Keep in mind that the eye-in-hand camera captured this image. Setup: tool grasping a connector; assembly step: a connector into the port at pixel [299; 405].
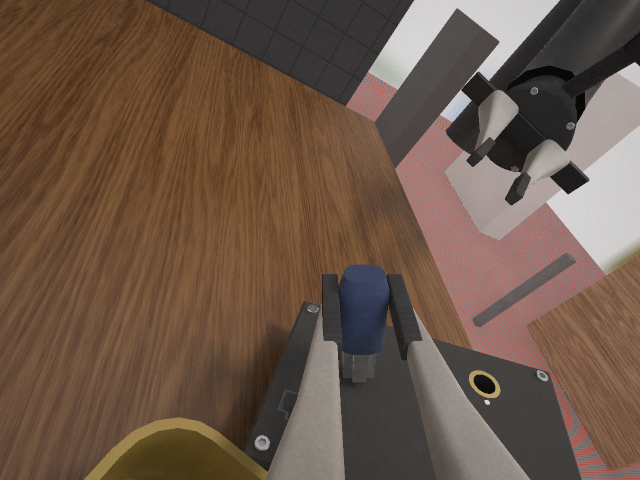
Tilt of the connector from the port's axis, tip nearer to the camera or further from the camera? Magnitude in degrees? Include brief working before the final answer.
Tip at [357, 371]
30 mm back along its center line: [362, 309]
If it were straight, that would be at [376, 316]
The difference has a component of 3.6 px further from the camera
At about 2.1 px/mm, that's 3.6 / 2.1 = 1.7 mm
Its tail end leans asin(1.7 / 30) = 3° that way, so its tip points nearer to the camera
Answer: Nearer, 3 deg

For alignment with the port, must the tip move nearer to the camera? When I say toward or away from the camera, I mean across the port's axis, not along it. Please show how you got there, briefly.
Tip at [357, 371], port at [299, 405]
Gap along the axis ≈ 2.9 mm
Pushed straight in, it lands at [356, 375]
Its miss has a component of 46.0 px further from the camera
Scale that way ≈ 2.42 px/mm
Offset = 46.0 / 2.42 = 19.0 mm
Answer: Yes

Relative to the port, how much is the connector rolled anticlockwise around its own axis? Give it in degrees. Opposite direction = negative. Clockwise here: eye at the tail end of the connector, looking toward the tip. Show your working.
Across its tip, its midline runs from [342, 371] to [373, 371]
Matched to the port, that would run from [342, 368] to [373, 374]
So it's rolled about 14° anticlockwise
Answer: 14

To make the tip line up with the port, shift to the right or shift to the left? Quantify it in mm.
Left, 17.0 mm

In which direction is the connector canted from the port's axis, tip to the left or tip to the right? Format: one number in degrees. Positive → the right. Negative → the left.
10

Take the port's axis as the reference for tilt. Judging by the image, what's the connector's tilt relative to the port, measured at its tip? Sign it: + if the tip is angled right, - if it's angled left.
10°

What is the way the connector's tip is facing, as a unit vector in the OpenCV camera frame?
[0.00, 0.87, 0.50]

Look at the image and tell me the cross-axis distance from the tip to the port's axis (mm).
25.5 mm
